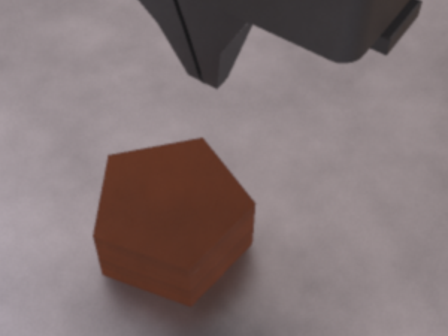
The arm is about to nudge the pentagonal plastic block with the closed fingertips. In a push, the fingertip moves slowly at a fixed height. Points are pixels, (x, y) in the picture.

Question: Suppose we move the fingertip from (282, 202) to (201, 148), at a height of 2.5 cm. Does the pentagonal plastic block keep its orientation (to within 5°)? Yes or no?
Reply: No

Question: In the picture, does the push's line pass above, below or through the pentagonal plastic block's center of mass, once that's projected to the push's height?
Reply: Above it

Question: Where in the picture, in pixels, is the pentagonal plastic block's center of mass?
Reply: (171, 219)
